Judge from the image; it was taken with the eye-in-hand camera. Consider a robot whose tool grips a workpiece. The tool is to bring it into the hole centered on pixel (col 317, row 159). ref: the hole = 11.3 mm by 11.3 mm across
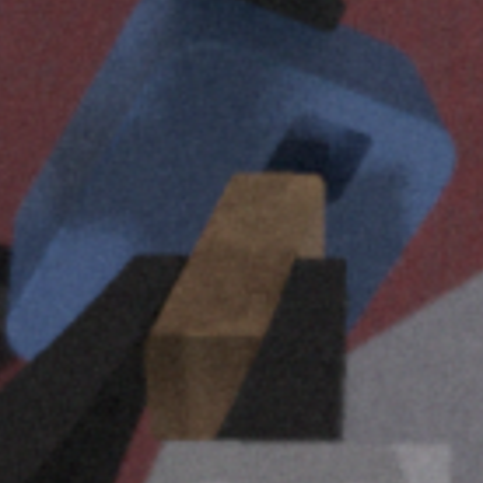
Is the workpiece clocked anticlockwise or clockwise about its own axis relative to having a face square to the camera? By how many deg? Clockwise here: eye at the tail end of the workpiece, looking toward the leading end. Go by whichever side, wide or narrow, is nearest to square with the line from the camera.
anticlockwise, 21°
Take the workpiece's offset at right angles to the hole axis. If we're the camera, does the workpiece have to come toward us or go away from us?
away from us
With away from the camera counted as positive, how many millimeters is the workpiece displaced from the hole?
-4 mm
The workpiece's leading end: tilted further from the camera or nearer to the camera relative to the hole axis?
further
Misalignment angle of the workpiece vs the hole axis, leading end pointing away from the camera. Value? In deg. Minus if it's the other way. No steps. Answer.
14
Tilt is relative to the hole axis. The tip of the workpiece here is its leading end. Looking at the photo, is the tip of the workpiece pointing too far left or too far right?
It's pointing too far right.
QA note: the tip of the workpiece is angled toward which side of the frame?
Right
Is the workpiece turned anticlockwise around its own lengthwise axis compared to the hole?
yes
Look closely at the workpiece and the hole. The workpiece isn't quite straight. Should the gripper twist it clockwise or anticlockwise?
clockwise
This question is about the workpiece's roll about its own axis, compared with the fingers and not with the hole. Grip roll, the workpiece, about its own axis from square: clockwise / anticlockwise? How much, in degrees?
0°
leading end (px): x=277, y=217
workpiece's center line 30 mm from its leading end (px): x=213, y=373
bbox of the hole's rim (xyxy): [255, 108, 377, 208]
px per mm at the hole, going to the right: 8.1
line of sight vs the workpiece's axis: 29°
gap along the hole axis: 14 mm
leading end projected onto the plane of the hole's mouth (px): x=260, y=149
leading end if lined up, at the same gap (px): x=337, y=226
